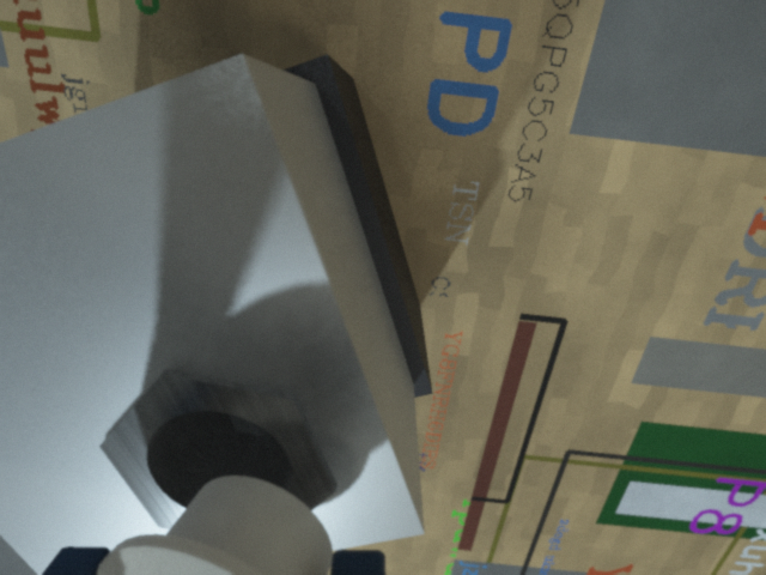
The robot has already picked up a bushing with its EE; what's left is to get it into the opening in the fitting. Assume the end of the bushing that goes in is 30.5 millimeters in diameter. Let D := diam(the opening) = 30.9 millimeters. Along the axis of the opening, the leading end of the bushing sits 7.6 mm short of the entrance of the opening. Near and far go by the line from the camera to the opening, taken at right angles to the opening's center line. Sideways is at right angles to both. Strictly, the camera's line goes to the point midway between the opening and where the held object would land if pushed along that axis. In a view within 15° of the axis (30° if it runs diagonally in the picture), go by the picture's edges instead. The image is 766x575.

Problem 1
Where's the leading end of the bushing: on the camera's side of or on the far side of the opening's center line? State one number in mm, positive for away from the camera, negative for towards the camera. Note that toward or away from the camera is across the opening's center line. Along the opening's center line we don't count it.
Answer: 4.2
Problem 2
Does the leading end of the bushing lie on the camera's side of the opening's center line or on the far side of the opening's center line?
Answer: far side
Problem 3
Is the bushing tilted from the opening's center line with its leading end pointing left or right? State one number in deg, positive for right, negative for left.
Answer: 12
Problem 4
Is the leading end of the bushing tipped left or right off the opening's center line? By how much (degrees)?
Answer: right, 12 deg
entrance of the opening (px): x=219, y=469
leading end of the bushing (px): x=262, y=533
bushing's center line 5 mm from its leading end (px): x=248, y=557
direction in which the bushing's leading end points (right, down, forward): [0.24, -0.38, 0.89]
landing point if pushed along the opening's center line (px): x=272, y=500
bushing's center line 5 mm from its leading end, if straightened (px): x=254, y=558
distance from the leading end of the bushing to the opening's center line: 13.6 mm
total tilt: 13 deg
